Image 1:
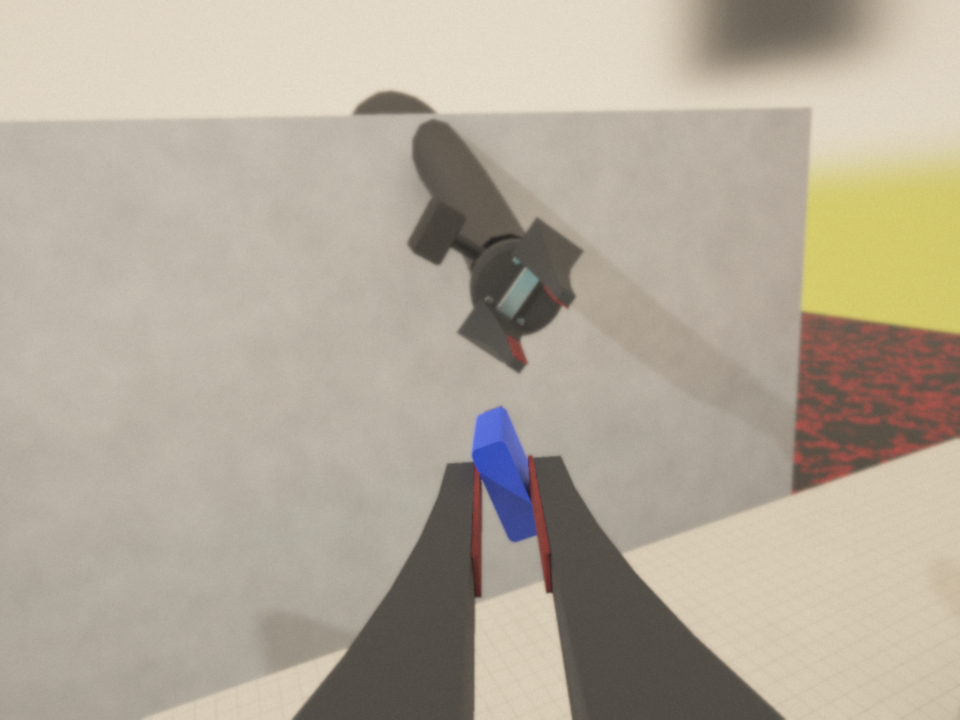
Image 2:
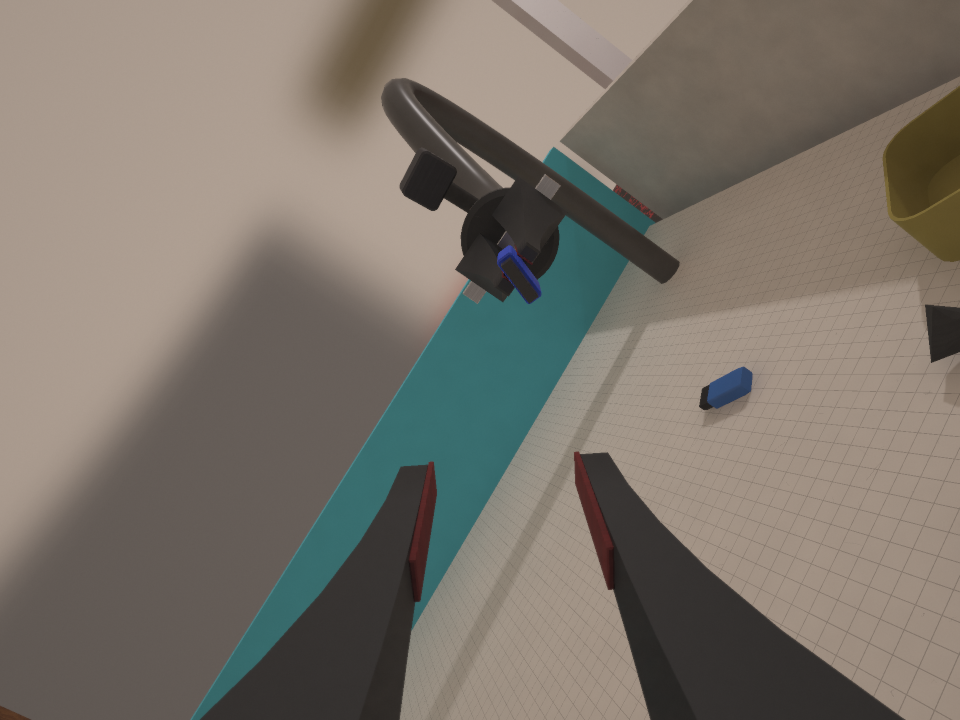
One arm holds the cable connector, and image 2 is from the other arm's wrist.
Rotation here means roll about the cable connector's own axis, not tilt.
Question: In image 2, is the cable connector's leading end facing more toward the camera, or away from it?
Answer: toward
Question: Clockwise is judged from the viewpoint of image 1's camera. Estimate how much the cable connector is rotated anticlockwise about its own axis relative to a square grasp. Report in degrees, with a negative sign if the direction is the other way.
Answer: 18
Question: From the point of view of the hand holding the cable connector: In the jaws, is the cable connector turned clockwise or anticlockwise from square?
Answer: anticlockwise
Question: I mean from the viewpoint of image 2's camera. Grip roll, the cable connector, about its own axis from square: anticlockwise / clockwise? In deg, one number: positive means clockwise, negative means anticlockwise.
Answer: 18
